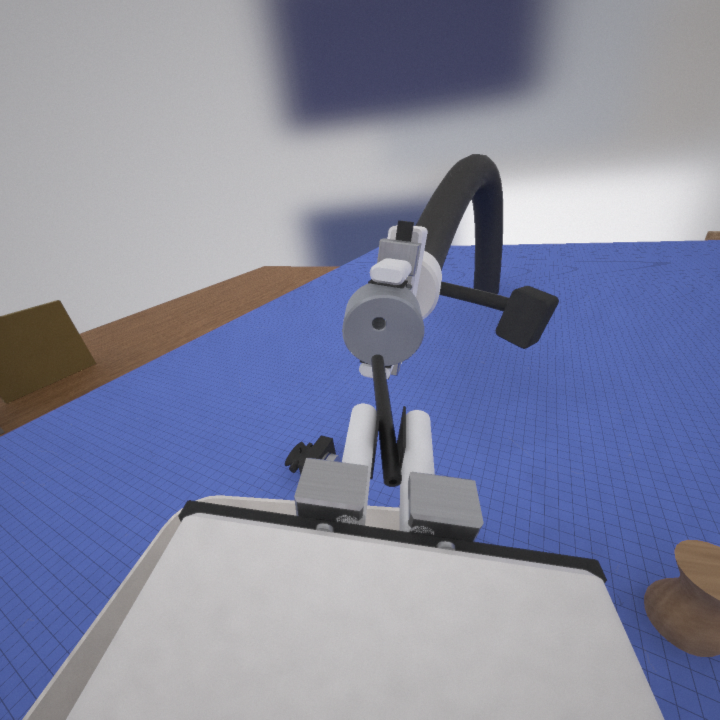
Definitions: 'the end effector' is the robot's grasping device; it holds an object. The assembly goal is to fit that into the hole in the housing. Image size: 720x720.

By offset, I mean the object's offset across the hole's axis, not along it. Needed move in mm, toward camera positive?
6.7 mm
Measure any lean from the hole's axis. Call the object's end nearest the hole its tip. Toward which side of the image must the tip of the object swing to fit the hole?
Right
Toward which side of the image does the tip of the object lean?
Left
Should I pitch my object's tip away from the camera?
Yes.
